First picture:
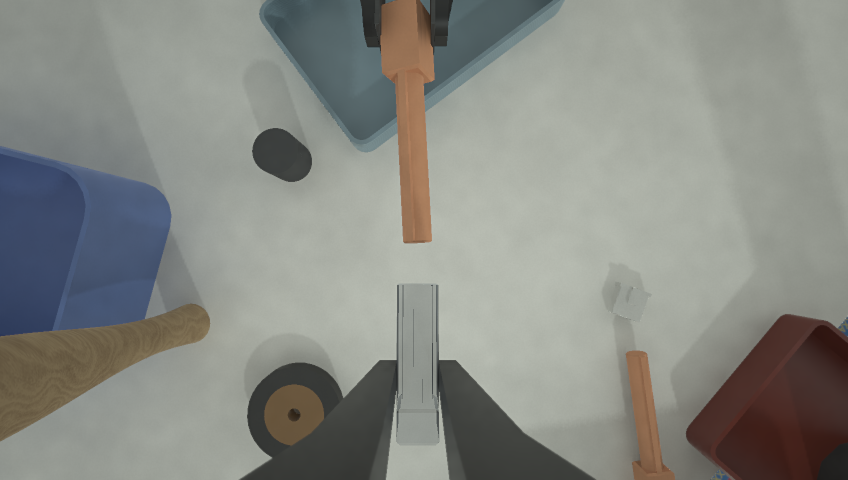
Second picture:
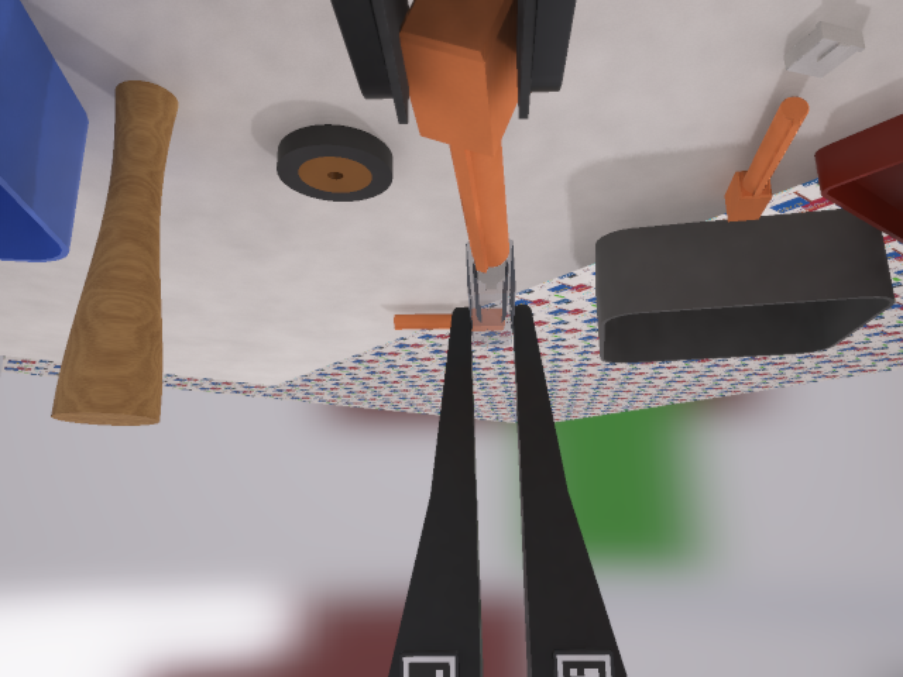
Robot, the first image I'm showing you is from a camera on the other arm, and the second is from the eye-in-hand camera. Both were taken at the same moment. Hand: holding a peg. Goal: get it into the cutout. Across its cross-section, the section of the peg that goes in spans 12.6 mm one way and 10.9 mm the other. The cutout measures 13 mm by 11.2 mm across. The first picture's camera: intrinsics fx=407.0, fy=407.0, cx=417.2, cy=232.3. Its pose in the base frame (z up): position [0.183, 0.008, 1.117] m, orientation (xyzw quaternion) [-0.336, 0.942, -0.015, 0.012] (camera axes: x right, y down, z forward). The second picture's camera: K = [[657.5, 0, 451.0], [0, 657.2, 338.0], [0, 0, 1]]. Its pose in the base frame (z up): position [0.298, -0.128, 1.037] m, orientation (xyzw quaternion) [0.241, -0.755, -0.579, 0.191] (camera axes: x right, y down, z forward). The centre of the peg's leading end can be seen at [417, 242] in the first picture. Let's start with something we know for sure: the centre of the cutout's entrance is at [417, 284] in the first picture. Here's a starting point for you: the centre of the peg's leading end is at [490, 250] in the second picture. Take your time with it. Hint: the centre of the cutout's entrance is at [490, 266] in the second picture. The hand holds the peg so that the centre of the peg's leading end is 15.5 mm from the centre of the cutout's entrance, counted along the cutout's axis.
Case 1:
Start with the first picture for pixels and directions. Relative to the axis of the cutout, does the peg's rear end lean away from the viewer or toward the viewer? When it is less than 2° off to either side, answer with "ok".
ok
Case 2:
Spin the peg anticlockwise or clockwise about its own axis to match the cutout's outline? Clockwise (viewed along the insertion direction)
anticlockwise
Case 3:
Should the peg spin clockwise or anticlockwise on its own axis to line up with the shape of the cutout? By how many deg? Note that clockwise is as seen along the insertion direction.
anticlockwise, 23.9°
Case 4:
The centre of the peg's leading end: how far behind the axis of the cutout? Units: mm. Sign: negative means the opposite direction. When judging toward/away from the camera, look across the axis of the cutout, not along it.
-2
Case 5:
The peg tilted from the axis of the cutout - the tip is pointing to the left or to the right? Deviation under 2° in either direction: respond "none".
right
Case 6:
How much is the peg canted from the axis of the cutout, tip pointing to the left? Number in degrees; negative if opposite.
-2.9
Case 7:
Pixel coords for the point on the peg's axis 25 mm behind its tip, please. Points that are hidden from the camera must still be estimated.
[414, 176]
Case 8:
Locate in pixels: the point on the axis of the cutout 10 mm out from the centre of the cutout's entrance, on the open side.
[417, 257]
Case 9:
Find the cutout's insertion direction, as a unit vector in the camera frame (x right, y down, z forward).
[0.00, 1.00, -0.10]
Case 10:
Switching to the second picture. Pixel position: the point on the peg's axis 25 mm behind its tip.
[484, 209]
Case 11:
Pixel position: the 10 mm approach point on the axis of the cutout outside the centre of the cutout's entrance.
[490, 252]
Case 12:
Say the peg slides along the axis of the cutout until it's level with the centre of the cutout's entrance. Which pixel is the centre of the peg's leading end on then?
[490, 272]
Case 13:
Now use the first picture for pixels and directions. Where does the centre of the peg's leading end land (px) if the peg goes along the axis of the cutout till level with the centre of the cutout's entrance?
[417, 284]
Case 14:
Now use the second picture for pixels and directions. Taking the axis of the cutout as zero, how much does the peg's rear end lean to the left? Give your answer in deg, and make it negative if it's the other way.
2.9
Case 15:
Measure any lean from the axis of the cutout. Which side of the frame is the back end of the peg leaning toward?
Left
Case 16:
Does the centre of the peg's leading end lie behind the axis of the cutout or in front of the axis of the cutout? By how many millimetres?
in front, 2 mm
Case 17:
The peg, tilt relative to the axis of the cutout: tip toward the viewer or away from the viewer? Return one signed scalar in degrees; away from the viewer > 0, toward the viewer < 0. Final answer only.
1.5
